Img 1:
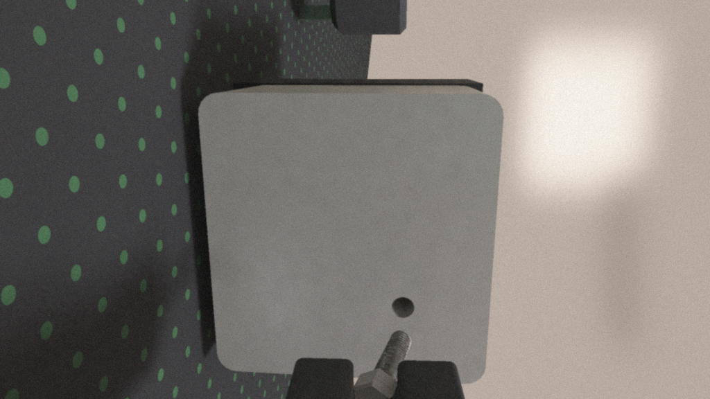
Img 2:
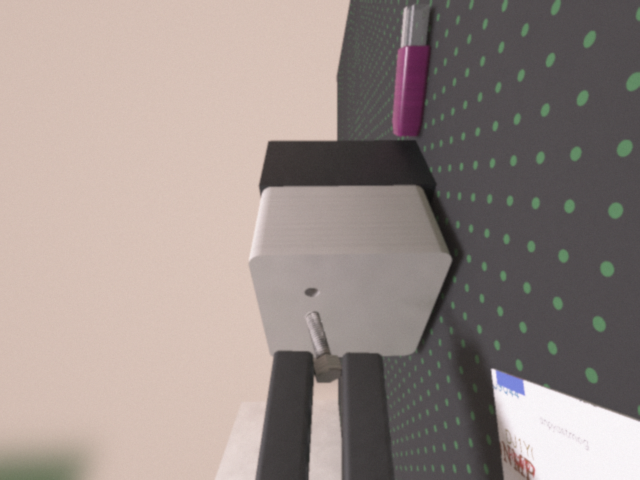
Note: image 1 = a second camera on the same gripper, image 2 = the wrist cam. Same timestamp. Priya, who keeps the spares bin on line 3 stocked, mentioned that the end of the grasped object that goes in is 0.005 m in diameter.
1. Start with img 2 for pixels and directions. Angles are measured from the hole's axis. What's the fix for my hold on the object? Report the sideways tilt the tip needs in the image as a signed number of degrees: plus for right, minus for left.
13°
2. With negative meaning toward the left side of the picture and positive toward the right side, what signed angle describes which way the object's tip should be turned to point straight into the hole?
+13°
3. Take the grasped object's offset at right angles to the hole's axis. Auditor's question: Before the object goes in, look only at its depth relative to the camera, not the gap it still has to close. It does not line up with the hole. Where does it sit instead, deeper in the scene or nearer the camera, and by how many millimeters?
Nearer the camera, 2.3 mm
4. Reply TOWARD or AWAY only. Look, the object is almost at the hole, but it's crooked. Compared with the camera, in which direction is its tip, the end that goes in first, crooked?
AWAY
